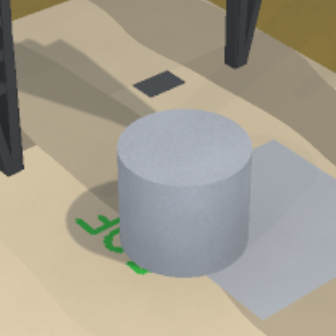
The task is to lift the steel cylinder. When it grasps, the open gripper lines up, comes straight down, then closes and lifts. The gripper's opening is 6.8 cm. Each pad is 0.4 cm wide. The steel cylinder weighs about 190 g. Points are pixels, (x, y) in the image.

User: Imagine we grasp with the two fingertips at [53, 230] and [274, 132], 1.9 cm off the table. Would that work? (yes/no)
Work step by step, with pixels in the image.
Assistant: Way in: clear.
The fingers overlap it by 0.9 cm from their tips.
Width at the pads: 3.2 cm
Once gripped, the pads press on it head-on.
Weight: about 190 g
Center of mass: [184, 191], 0.2 cm horizontally from the middle of where it's gripped
The pads can hold that.
Answer: yes
